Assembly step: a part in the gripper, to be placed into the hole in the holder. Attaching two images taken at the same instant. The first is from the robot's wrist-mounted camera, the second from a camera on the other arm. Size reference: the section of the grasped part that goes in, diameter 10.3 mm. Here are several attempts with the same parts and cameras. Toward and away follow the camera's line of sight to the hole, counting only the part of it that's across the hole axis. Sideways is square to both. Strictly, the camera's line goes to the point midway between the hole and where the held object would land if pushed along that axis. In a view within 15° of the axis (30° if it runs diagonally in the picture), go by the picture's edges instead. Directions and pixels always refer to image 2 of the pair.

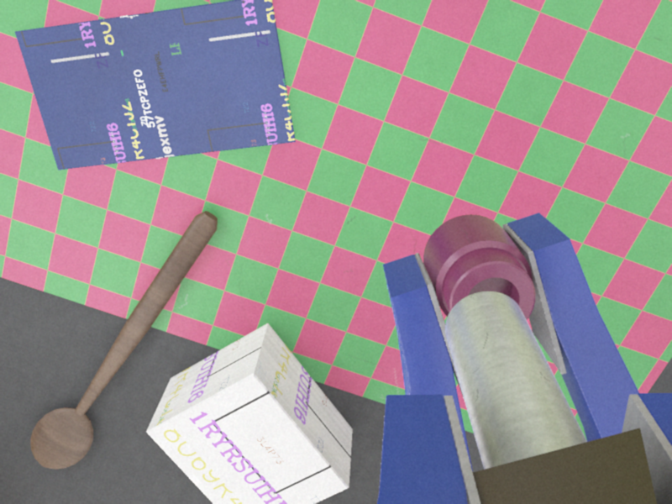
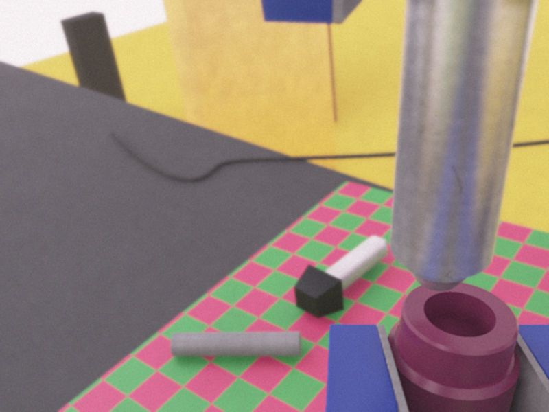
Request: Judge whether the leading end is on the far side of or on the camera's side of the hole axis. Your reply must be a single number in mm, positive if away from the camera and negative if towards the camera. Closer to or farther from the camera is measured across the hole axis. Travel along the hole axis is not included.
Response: +0.5
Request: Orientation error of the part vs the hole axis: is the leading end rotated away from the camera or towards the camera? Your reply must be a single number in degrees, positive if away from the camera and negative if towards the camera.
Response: +2
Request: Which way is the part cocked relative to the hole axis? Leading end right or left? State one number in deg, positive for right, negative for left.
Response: +2
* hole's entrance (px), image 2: [459, 313]

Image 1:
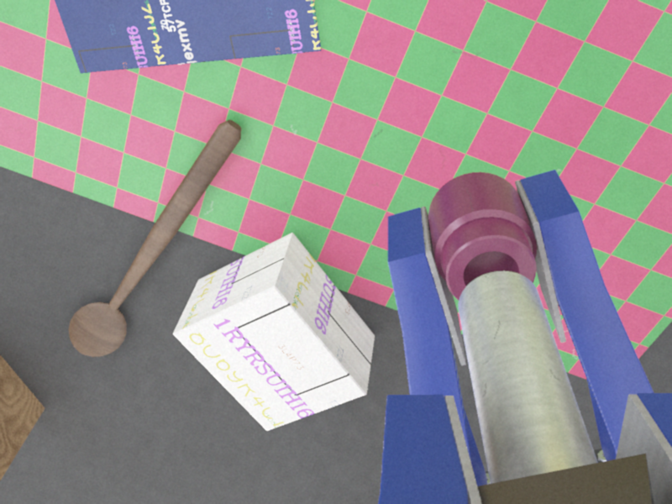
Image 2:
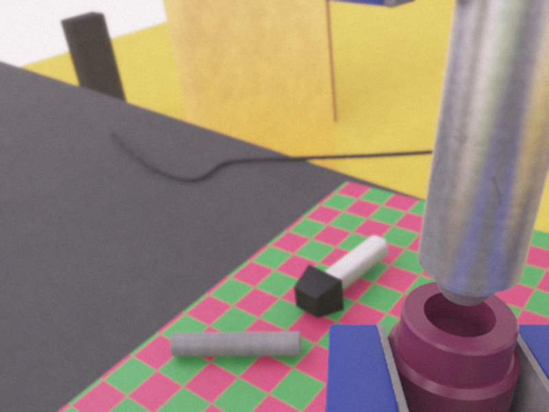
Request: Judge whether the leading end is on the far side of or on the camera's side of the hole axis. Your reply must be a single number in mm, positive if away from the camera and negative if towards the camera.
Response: 0.0
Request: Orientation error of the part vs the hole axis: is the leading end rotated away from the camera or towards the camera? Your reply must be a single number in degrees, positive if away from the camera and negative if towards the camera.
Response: 0
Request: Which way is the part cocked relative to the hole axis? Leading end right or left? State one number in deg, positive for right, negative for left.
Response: 0
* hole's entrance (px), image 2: [459, 313]
